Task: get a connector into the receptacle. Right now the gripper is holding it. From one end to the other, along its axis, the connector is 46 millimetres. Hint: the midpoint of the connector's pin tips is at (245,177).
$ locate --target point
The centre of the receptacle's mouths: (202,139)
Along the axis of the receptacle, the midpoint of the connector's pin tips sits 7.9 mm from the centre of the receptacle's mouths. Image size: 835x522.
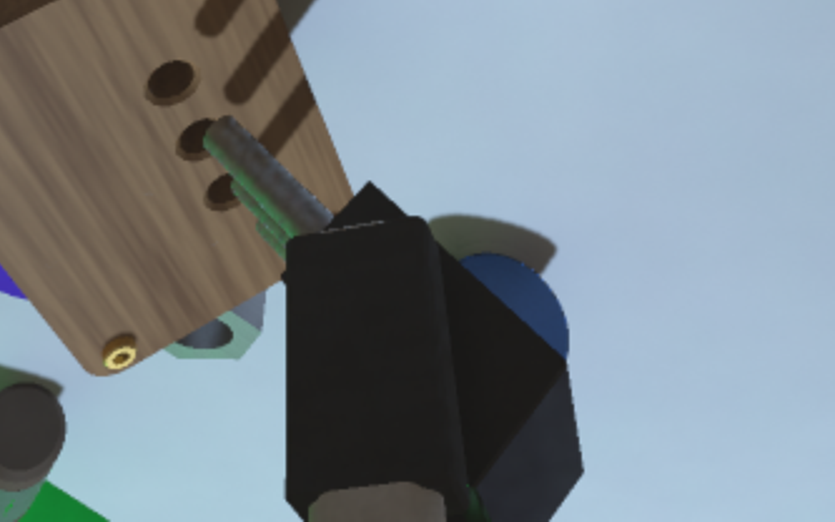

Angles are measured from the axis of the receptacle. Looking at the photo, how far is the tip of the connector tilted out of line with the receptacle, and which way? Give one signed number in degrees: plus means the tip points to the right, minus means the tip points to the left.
-18°

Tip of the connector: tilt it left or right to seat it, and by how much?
Right by 18°

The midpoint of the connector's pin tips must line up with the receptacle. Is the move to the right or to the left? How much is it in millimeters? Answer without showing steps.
left, 3 mm

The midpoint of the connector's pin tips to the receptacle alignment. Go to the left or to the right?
left

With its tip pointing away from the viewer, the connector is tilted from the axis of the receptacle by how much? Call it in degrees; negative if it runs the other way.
-7

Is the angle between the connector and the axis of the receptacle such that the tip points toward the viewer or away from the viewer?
toward

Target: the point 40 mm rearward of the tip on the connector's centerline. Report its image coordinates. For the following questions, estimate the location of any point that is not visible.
(493,432)

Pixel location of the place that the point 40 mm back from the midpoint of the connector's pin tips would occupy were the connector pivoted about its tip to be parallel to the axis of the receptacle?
(389,502)

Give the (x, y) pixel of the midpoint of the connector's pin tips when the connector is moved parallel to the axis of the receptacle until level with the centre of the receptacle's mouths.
(225,132)

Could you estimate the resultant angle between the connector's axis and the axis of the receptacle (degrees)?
19°
